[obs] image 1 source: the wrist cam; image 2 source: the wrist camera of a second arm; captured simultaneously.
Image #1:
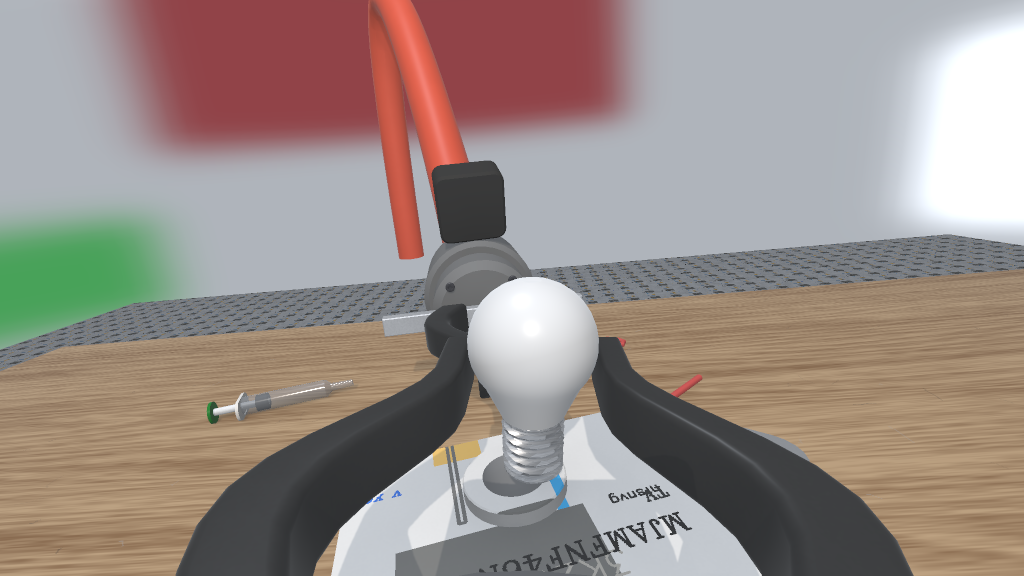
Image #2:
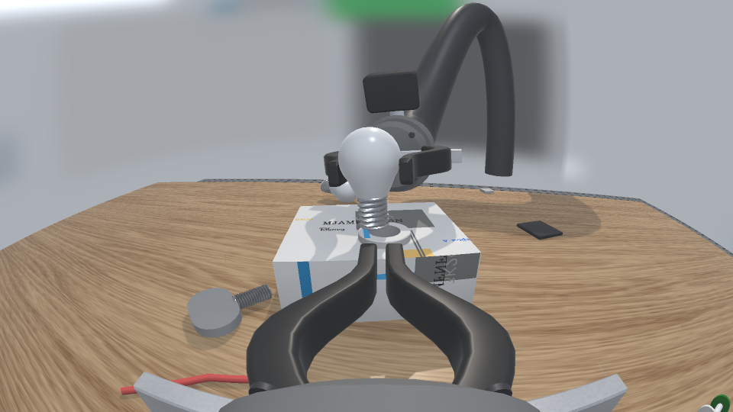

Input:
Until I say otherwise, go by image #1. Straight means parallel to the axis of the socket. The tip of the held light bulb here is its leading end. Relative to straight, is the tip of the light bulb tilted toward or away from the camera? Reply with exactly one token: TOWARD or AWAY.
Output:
AWAY

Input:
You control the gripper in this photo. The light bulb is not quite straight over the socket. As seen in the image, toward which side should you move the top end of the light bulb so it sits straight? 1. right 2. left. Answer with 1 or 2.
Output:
2

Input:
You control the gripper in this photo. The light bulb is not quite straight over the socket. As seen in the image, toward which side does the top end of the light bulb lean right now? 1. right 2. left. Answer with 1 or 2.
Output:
1

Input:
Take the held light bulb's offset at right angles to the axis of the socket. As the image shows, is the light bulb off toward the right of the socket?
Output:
Yes

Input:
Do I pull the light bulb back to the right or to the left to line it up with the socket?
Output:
left

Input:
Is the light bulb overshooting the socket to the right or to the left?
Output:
right
